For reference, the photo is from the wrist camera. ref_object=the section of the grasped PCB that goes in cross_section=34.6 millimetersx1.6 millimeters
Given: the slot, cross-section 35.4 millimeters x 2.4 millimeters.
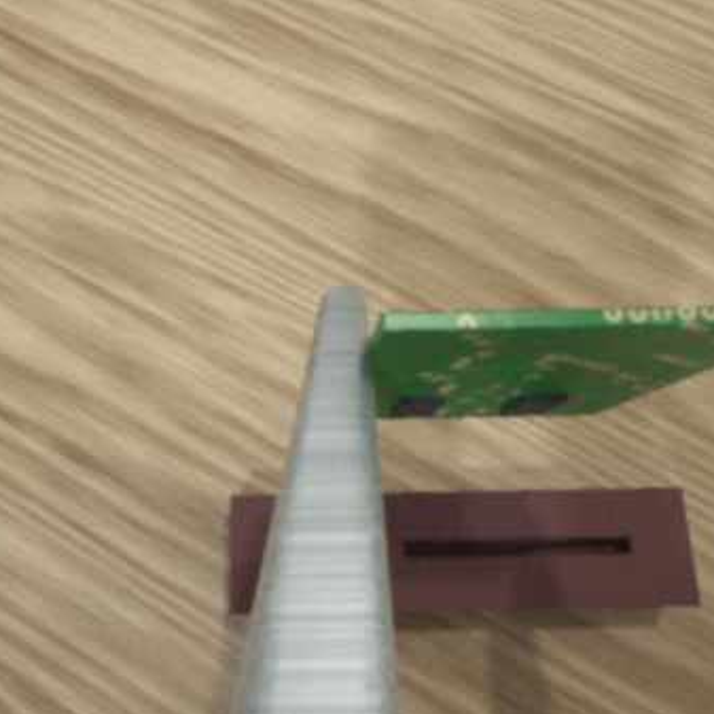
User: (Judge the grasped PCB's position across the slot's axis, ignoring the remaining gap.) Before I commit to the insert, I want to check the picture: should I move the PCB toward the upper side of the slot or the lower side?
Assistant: Move it toward the lower side in the picture.

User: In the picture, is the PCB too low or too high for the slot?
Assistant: It's too high in the picture.

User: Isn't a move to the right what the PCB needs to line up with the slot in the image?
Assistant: Yes

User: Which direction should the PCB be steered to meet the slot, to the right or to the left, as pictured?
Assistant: It should be steered to the right.
